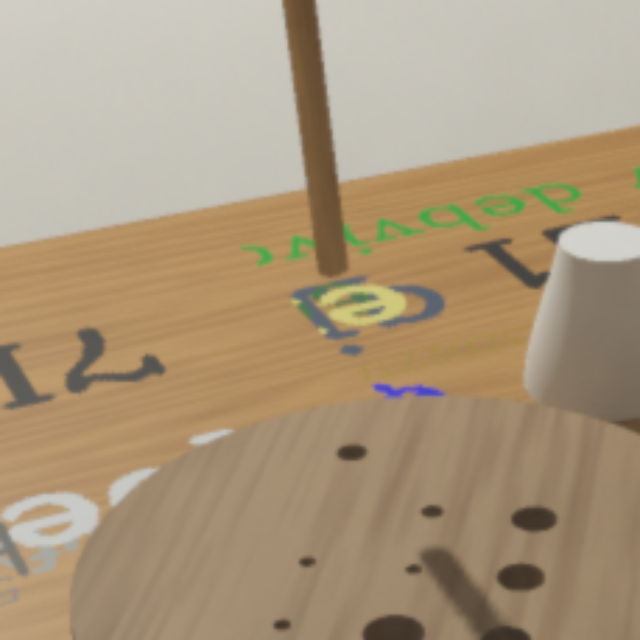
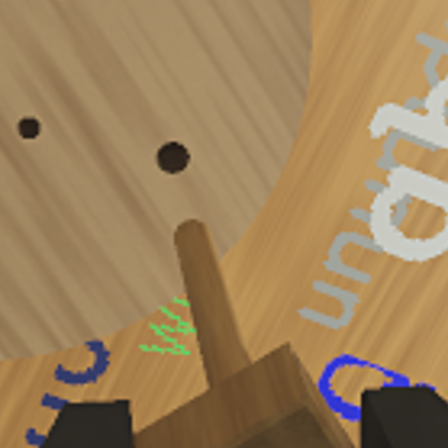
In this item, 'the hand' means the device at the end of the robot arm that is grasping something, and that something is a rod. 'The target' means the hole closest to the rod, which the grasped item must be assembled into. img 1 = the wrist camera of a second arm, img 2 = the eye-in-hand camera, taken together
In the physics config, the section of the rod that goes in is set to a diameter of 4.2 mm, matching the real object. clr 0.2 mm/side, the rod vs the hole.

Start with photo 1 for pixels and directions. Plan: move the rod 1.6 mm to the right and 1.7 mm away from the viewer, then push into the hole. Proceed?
Not yet. Tilt the rod's back end 4 degrees to the right and 4 degrees away from the viewer, pivoting on its tip. Then make that move, and slide it straight in.
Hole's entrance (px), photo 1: (352, 452)
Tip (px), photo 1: (333, 270)
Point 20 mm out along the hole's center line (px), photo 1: (347, 327)
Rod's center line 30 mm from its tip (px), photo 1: (307, 67)
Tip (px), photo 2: (192, 236)
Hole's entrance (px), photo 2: (172, 157)
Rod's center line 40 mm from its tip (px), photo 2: (234, 390)
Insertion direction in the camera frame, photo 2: [-0.06, -0.29, 0.95]
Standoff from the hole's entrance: 29.6 mm
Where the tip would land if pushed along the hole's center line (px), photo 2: (172, 141)
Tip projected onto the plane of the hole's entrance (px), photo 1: (340, 459)

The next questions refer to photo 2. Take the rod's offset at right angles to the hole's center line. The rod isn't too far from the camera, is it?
No, it isn't.
